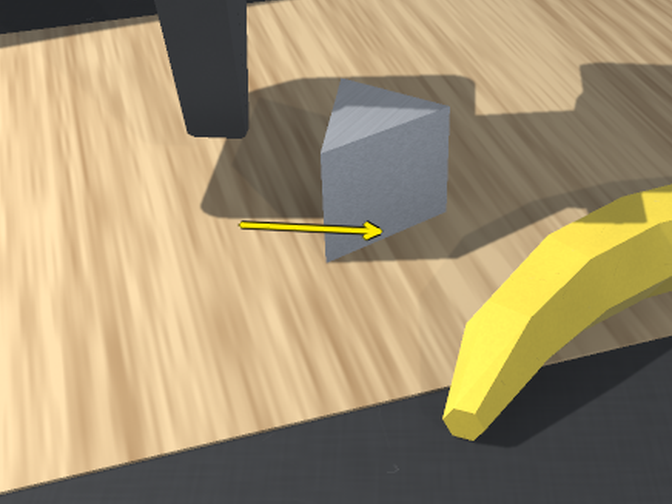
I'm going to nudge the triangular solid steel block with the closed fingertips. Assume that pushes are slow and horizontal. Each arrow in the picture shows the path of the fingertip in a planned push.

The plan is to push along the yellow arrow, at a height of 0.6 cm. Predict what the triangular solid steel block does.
It slides, and turns counterclockwise by about 55° (seen from above).
